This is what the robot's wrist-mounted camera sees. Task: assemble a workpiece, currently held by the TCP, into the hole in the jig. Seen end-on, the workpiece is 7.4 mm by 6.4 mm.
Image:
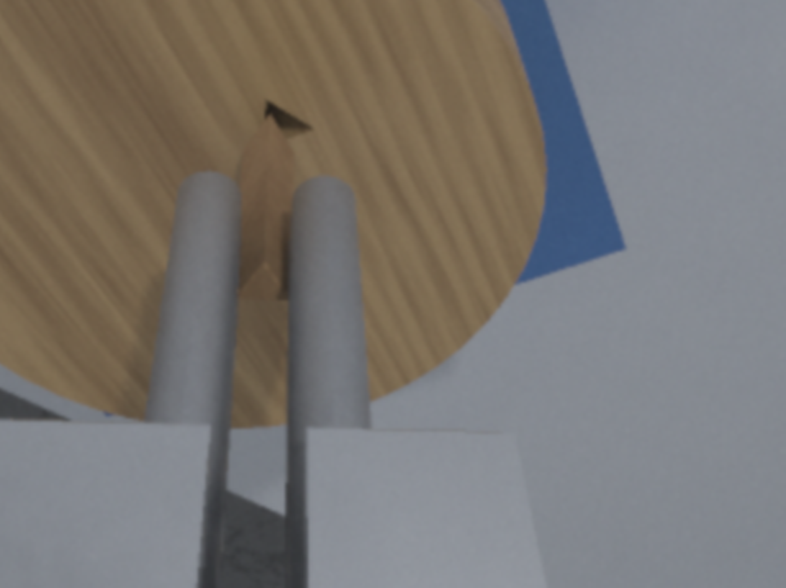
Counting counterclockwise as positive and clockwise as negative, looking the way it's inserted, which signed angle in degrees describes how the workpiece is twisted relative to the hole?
-27°
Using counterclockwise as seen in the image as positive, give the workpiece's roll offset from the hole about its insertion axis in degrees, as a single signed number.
-27
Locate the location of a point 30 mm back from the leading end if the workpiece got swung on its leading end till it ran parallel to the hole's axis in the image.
[264, 276]
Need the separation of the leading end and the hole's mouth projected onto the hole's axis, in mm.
1.9 mm
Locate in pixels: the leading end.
[269, 137]
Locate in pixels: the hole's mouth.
[281, 126]
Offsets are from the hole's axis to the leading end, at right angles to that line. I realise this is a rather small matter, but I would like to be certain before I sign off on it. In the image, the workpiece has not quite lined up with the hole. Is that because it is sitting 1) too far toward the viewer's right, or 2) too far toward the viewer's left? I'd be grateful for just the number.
2
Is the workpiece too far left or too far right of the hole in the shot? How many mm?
Left, 1.7 mm
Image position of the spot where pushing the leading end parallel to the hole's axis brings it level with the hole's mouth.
[269, 130]
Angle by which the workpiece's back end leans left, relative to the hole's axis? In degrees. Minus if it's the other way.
0
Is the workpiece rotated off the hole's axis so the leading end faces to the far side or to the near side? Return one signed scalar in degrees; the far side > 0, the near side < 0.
-1
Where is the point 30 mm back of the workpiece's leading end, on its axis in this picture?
[263, 278]
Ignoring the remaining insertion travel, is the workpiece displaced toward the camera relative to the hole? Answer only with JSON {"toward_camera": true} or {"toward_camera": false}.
{"toward_camera": false}
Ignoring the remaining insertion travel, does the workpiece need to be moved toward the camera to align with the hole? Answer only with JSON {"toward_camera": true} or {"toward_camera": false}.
{"toward_camera": true}
